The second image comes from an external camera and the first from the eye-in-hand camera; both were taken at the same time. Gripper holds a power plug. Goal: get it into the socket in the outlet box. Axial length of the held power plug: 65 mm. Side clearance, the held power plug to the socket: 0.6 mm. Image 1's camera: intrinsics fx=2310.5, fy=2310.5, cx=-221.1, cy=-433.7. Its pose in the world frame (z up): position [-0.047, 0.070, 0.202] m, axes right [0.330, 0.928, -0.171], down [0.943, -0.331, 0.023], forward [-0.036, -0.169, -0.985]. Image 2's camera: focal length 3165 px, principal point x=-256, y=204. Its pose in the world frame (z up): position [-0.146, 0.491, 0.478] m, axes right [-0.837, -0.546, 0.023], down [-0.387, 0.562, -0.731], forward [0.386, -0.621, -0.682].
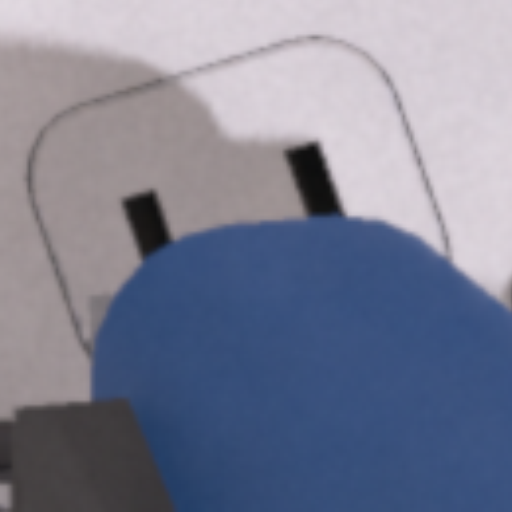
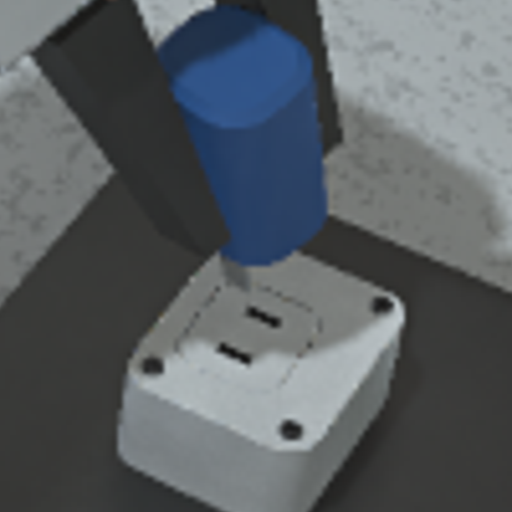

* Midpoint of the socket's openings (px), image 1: x=235, y=218
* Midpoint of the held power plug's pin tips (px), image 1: x=191, y=330
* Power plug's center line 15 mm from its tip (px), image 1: x=263, y=418
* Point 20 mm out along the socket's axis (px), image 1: x=242, y=309
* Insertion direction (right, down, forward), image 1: [0.17, -0.02, 0.98]
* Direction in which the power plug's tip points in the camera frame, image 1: [-0.12, -0.03, 0.99]
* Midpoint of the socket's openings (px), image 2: x=248, y=335
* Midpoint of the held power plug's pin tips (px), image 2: x=260, y=263
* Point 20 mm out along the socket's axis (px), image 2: x=262, y=264
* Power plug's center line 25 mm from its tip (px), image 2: x=249, y=189
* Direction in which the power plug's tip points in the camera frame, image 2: [0.21, 0.59, 0.78]
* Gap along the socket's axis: 15.7 mm
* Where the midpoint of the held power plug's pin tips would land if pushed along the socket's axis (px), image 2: x=250, y=319
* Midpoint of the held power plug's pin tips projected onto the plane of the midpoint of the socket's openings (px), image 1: x=190, y=257

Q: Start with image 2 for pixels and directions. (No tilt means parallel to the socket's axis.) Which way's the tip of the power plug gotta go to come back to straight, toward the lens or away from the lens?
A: Toward

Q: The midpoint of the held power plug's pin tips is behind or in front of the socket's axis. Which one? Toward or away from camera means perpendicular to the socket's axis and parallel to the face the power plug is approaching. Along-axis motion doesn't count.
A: Behind

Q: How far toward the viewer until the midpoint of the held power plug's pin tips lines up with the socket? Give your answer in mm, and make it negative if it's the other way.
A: 4.6

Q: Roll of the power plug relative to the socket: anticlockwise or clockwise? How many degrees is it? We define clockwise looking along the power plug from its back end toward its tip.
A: 17.3 degrees clockwise

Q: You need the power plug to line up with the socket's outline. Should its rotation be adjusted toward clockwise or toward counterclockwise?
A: It should be adjusted toward counterclockwise.
